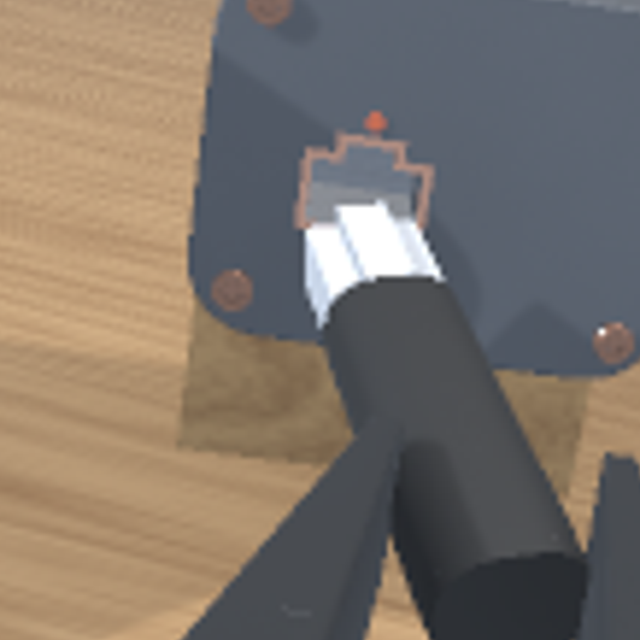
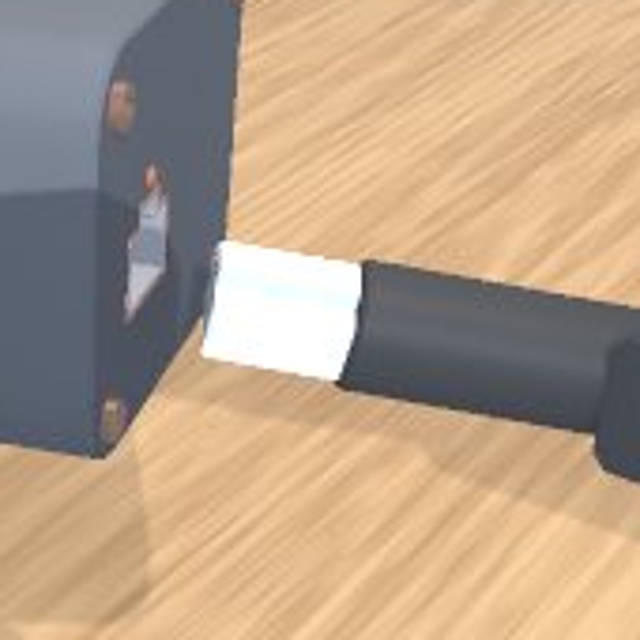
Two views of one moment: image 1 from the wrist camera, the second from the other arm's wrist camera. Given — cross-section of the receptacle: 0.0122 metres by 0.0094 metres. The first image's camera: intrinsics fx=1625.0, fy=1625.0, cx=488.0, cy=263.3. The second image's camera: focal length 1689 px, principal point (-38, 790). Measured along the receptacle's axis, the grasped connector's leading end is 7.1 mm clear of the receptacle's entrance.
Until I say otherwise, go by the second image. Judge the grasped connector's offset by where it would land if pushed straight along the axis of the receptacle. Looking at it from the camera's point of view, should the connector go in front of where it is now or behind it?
front
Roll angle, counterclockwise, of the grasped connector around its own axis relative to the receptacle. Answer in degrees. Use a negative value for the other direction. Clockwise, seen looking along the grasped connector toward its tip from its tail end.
8.0
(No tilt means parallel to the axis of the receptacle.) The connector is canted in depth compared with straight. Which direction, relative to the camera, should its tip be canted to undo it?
Away from the camera
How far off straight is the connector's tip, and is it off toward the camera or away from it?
17.3°, toward the camera
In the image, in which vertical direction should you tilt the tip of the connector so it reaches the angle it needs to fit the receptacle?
Down
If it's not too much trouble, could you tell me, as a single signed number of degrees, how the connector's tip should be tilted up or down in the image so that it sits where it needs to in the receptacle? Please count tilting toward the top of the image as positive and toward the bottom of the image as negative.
-2.8°
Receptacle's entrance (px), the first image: (364, 196)
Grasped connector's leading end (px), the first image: (358, 249)
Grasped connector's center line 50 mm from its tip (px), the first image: (489, 554)
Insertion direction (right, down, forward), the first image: [-0.06, -0.33, 0.94]
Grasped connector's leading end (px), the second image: (209, 298)
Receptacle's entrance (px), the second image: (147, 257)
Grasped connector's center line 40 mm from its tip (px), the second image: (577, 365)
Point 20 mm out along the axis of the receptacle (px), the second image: (333, 280)
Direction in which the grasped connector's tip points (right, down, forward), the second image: [-0.98, -0.18, 0.01]
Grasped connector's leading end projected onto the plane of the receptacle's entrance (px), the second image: (146, 290)
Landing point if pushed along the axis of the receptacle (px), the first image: (359, 229)
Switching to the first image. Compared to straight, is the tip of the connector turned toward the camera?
Yes
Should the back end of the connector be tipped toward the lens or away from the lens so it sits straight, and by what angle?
Toward the lens, 11.3°
